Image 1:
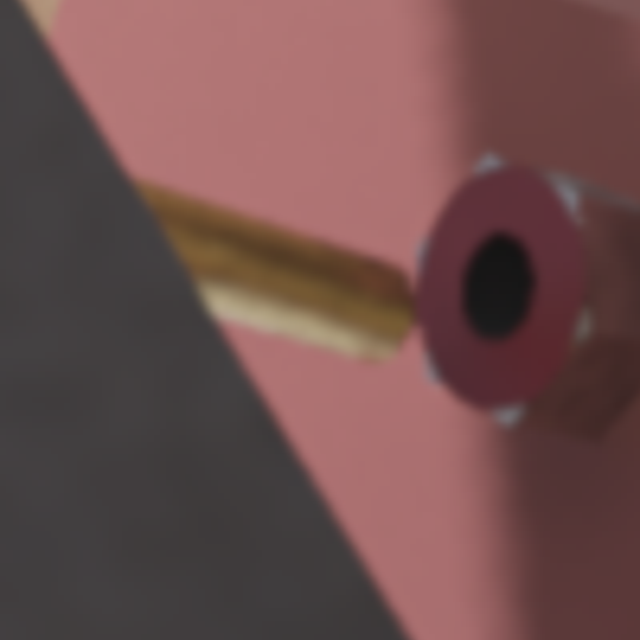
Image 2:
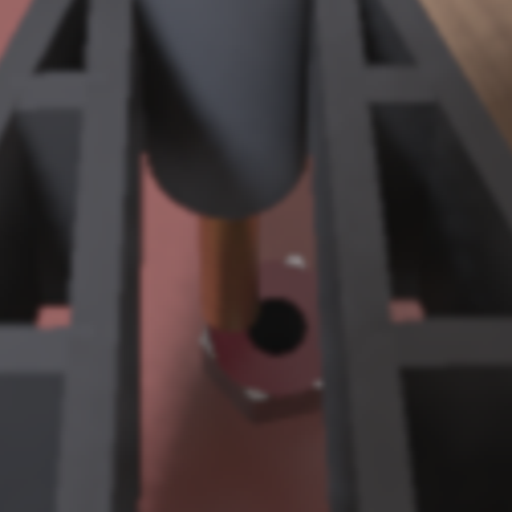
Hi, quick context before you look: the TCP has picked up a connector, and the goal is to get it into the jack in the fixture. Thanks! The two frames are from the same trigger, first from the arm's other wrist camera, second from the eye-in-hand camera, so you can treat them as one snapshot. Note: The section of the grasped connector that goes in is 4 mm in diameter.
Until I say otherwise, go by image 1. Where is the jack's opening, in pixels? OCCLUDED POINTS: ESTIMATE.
(498, 287)
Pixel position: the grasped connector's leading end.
(394, 316)
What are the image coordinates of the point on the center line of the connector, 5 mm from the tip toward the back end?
(288, 282)
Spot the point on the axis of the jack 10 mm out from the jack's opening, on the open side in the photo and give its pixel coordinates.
(291, 240)
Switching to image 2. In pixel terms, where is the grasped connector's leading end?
(230, 309)
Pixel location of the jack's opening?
(276, 326)
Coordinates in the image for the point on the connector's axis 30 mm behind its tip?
(223, 22)
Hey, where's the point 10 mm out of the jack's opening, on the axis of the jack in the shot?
(278, 259)
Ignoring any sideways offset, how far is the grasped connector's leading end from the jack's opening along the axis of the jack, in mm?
2.7 mm
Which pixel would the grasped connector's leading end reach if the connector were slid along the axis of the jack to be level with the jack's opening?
(230, 326)
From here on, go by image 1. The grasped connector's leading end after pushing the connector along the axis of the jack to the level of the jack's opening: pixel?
(449, 328)
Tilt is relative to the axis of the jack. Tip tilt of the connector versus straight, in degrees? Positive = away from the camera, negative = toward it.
-4°
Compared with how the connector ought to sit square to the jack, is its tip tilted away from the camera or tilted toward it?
Toward it
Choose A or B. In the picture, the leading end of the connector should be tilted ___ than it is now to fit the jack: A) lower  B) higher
B
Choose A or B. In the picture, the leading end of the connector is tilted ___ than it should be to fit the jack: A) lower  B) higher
A
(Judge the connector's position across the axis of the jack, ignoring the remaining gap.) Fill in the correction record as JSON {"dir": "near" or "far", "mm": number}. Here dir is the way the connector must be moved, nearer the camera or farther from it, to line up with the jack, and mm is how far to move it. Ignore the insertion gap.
{"dir": "near", "mm": 2.4}
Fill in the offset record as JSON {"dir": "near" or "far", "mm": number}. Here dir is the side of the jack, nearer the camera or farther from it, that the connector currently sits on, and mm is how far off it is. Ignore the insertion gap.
{"dir": "far", "mm": 2.4}
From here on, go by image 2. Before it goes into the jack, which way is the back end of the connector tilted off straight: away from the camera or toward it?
The back end is tilted 6° away from the camera.
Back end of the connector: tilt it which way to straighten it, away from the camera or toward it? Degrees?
Toward the camera, 6°
